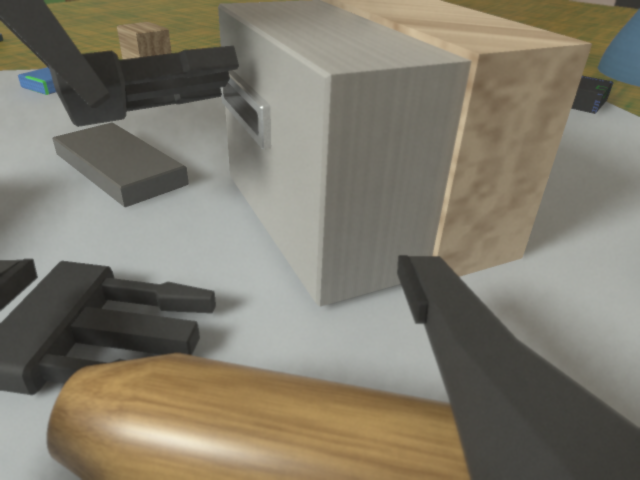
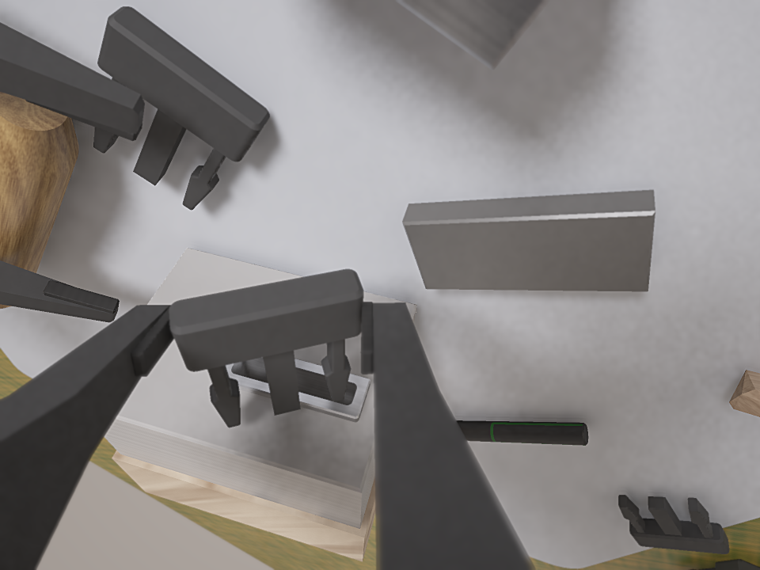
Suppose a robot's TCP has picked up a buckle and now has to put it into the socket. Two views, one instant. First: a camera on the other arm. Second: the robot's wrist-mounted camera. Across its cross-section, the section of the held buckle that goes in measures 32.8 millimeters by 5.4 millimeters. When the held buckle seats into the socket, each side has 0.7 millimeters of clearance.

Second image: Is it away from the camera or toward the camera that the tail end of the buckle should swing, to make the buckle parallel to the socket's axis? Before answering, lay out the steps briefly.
Leading end at (285, 404)
30 mm back along its center line: (274, 334)
If it were straight, that would be at (271, 340)
The difference has a component of 5.1 px away from the camera
At about 3.99 px/mm, that's 5.1 / 3.99 = 1.3 mm
Its tail end leans asin(1.3 / 30) = 2° that way, so its leading end points toward the camera
=> toward

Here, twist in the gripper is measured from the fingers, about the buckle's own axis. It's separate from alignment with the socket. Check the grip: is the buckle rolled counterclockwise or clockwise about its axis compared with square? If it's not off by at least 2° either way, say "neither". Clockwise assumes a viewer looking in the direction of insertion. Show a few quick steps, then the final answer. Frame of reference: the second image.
Across its leading end, its midline runs from (226, 418) to (342, 390)
Square in the fingers, that would run from (226, 403) to (344, 404)
So it's rolled about 16° counterclockwise
=> counterclockwise

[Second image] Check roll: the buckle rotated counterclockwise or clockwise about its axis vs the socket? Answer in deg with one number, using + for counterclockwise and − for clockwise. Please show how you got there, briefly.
Across its leading end, its midline runs from (226, 418) to (342, 390)
Matched to the socket, that would run from (231, 388) to (341, 419)
So it's rolled about 33° counterclockwise
=> 33

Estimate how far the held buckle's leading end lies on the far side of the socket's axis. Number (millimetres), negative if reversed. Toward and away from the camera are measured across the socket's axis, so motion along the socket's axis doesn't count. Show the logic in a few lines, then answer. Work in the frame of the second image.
The second image: leading end at (285, 404), socket at (293, 378)
The first image: leading end at (226, 73), socket at (239, 104)
Let g be the gap along the axis, d the offset away from the second image's camera, and s the offset to the right in the second image
s ≈ -3.3 mm
In the second image it looks -5.9 mm out along the axis: 0.48 g + 0.88 d + 0.02 s = -5.9
In the first image it looks 2.2 mm out along the axis: 0.96 g - 0.05 d + 0.26 s = 2.2
Solving: g = 2.8 mm, d = -8.1 mm
=> -8.1
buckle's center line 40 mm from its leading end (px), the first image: (72, 95)
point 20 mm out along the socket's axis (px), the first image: (168, 112)
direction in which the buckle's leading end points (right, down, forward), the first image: [0.91, -0.25, 0.34]
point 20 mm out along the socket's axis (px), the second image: (286, 337)
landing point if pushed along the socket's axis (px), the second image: (286, 408)
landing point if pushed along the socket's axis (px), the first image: (235, 72)

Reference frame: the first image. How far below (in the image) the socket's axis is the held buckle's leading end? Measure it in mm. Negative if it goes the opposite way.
-8.7

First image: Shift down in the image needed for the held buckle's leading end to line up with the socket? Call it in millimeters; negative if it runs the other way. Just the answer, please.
8.7
